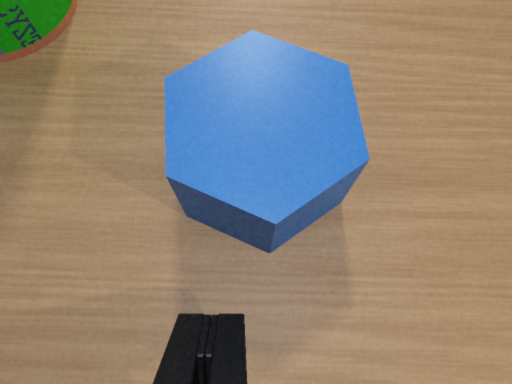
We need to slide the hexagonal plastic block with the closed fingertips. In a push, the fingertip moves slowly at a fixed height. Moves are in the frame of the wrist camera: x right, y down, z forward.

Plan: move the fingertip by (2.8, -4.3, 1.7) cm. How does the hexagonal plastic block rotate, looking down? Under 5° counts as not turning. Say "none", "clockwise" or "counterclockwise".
counterclockwise

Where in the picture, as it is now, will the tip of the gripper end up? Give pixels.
(289, 207)

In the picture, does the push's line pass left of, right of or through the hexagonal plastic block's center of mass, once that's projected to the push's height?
Right of it

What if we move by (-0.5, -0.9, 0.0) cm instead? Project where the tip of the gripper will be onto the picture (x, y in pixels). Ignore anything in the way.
(197, 306)
